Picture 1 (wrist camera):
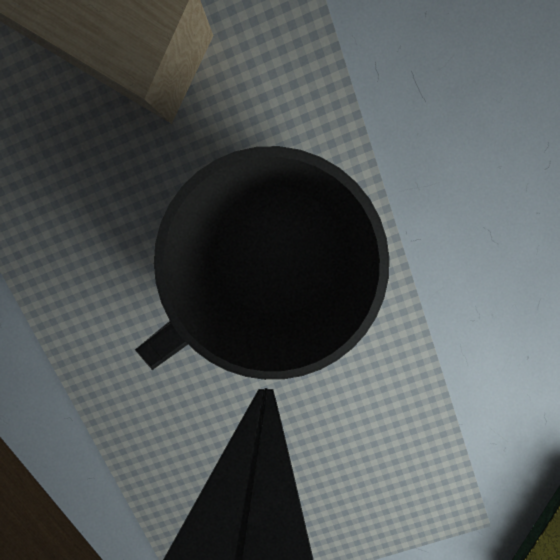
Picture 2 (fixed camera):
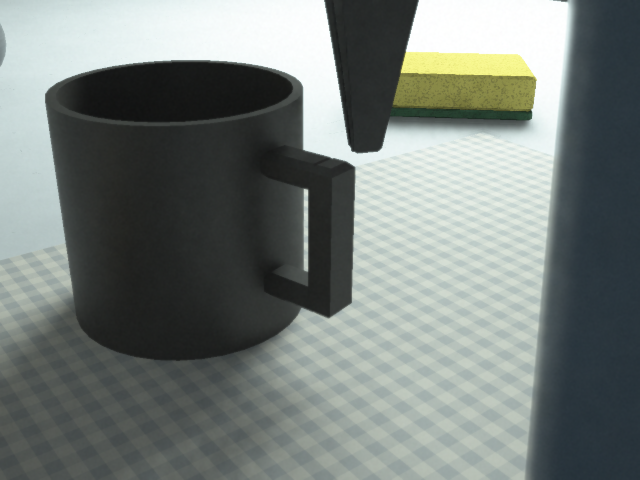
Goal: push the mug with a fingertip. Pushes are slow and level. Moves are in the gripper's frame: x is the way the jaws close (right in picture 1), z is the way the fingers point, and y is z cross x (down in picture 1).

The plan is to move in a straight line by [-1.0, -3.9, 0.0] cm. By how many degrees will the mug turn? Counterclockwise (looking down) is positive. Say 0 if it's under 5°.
-6

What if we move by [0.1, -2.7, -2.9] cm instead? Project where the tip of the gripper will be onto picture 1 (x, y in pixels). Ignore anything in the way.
[261, 376]

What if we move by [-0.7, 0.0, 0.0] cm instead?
[252, 397]
